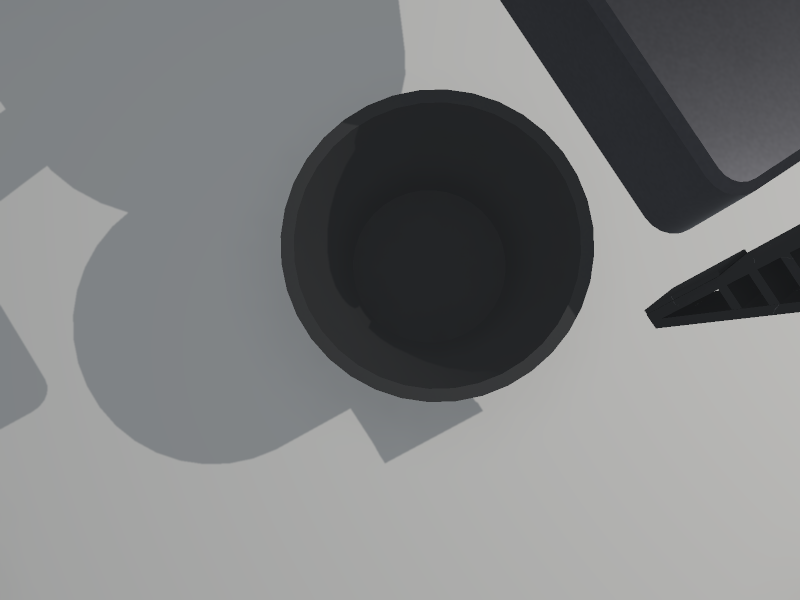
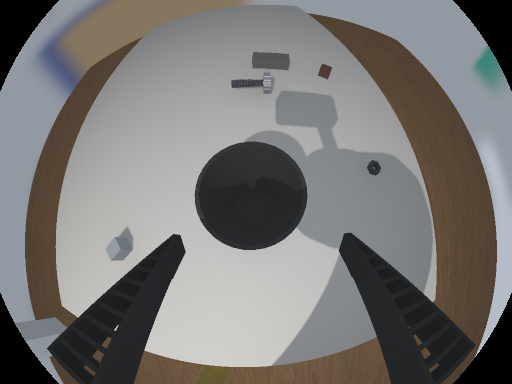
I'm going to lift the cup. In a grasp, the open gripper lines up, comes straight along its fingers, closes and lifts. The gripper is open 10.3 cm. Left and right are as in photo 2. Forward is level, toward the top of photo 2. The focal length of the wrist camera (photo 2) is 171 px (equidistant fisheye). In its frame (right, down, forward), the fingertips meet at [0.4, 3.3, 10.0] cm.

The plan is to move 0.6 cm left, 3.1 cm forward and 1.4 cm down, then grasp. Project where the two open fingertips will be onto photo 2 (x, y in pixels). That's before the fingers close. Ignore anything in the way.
[186, 202] and [322, 201]

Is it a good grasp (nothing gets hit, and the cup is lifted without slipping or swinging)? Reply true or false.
true
